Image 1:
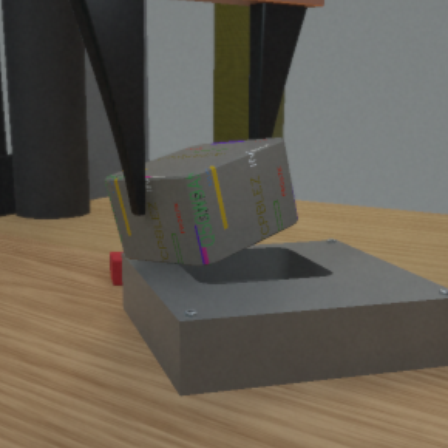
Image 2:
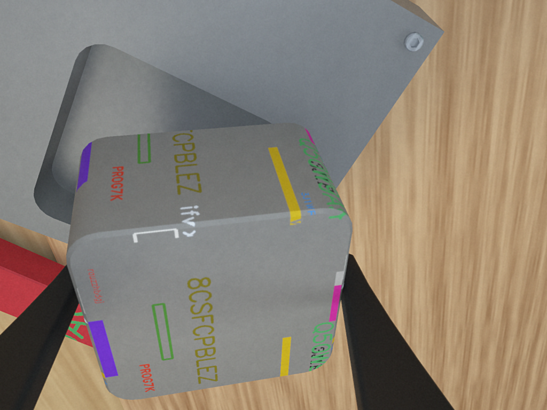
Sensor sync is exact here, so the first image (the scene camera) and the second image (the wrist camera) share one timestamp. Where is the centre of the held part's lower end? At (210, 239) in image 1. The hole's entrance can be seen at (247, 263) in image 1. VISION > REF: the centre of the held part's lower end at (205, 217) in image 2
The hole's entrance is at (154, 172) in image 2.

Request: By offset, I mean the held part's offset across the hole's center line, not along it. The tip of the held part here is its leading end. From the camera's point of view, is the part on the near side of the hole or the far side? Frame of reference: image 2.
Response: The far side.
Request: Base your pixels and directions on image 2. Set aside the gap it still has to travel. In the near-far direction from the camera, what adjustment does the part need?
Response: Move it nearer the camera.
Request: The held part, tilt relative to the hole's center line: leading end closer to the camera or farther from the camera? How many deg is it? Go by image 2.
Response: 3° closer
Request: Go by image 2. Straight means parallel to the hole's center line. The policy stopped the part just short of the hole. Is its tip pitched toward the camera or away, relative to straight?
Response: Its tip is pitched toward the camera.
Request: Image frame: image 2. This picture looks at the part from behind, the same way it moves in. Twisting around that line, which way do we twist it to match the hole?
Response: Clockwise.
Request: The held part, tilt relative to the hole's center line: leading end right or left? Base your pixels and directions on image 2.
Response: Left
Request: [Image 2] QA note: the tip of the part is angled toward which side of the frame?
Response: Left
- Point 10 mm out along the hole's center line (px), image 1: (248, 241)
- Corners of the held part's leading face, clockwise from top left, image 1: (121, 258), (212, 217), (303, 220), (208, 267)
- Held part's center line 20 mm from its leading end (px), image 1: (200, 194)
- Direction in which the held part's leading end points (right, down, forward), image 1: [0.22, 0.91, 0.35]
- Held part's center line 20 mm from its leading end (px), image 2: (213, 269)
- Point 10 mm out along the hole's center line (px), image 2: (147, 190)
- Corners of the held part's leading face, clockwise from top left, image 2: (78, 140), (310, 121), (297, 274), (117, 297)
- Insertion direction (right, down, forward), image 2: [0.00, -0.55, 0.84]
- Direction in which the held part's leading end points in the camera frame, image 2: [-0.20, -0.63, 0.75]
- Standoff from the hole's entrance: 1.19 cm
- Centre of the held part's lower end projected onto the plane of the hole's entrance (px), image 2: (209, 194)
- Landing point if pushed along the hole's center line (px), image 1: (210, 266)
